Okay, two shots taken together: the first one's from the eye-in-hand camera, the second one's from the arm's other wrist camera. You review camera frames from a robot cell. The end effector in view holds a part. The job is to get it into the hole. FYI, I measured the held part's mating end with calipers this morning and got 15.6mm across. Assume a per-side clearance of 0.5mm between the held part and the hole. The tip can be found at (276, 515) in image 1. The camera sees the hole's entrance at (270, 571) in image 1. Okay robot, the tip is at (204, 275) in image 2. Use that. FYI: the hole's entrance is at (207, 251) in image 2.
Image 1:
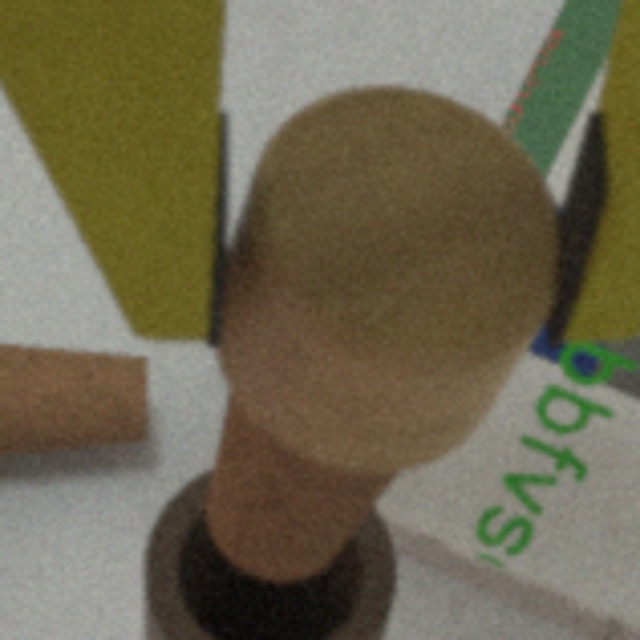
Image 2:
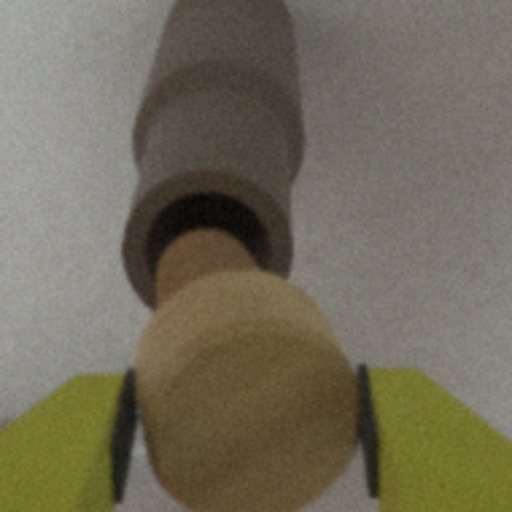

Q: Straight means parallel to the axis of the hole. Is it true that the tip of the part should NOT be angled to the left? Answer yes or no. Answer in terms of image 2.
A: yes
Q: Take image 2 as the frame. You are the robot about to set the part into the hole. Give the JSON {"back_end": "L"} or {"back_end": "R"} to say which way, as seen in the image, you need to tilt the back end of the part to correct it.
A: {"back_end": "L"}
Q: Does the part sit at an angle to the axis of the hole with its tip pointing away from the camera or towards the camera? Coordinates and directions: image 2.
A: Away
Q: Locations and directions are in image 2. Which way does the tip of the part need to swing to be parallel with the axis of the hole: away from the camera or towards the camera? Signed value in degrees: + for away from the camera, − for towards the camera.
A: -2.1
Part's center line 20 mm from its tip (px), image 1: (336, 383)
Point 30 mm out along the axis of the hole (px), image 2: (196, 354)
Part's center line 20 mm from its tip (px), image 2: (227, 342)
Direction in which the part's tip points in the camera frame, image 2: [-0.17, -0.20, 0.96]
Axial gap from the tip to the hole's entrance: 9.1 mm
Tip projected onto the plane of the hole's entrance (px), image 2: (207, 248)
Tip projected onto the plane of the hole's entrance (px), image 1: (269, 566)
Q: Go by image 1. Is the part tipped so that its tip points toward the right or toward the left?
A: Its tip points toward the left.
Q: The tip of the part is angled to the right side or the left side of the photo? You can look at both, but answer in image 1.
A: It is angled to the left side.
